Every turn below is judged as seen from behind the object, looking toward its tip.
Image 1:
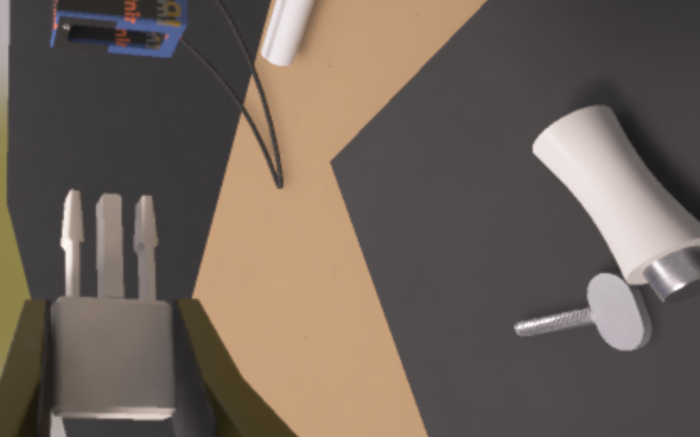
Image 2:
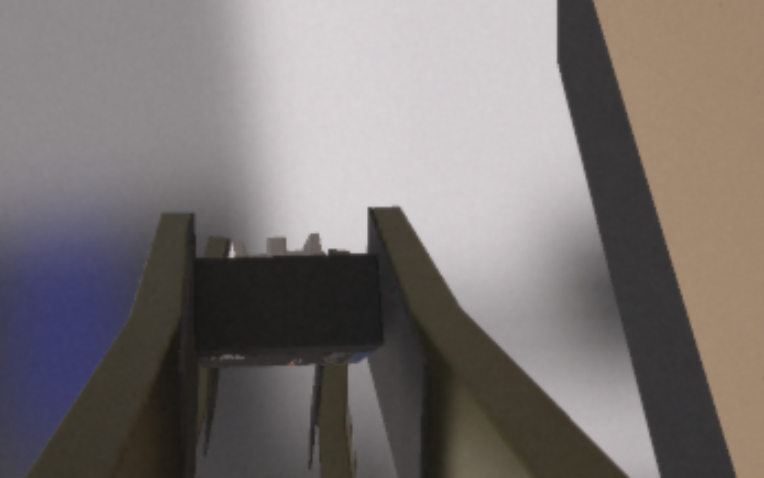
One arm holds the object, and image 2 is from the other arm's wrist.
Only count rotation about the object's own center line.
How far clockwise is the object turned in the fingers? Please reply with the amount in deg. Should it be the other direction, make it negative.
11

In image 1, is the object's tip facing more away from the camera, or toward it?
away

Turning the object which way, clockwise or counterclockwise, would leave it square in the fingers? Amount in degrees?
counterclockwise, 11°
